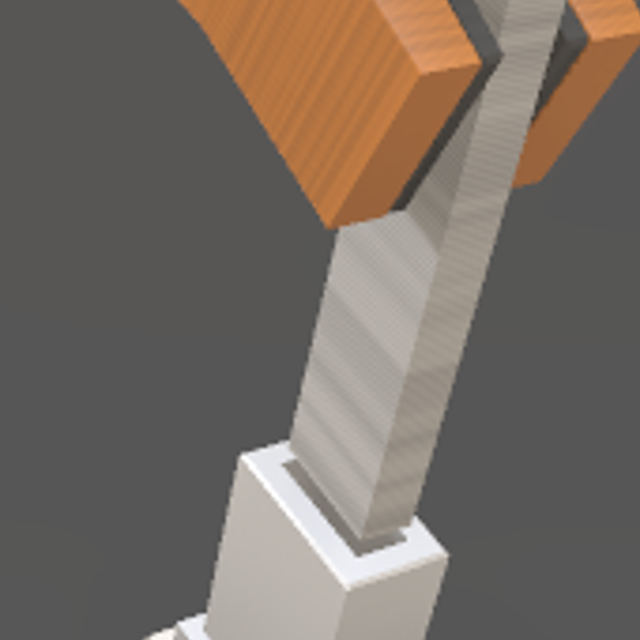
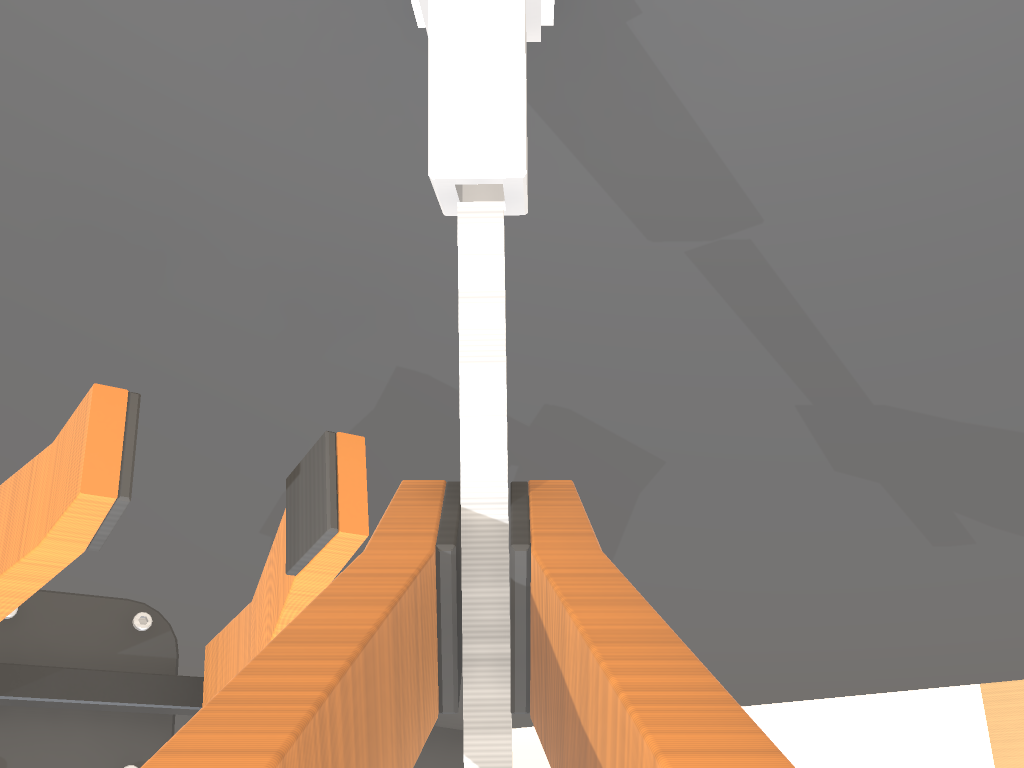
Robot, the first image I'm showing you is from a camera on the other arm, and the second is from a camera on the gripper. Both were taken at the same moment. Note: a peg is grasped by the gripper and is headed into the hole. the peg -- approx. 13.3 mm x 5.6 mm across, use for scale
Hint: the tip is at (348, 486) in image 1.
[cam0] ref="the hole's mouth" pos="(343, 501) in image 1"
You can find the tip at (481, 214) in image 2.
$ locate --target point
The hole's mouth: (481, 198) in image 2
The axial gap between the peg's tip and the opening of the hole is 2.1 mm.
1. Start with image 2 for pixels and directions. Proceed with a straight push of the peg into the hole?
Yes. It's lined up and straight, so slide it straight in.
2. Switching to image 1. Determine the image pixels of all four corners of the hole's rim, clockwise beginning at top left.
(280, 463), (331, 448), (408, 540), (357, 557)
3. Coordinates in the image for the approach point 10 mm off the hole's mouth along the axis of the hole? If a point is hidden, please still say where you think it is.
(363, 423)
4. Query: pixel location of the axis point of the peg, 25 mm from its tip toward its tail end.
(403, 277)
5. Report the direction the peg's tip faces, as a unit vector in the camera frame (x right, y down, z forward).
[-0.18, 0.72, 0.67]
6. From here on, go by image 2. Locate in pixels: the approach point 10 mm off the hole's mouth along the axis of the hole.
(482, 276)
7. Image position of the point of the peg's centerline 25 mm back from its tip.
(484, 410)
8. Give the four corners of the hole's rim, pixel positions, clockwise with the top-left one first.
(454, 184), (502, 183), (506, 211), (462, 211)
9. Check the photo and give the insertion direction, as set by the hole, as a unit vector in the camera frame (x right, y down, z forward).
[-0.01, -1.00, 0.08]
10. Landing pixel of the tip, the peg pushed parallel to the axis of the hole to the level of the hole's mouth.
(481, 198)
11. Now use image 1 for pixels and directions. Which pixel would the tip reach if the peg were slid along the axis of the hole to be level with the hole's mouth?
(344, 502)
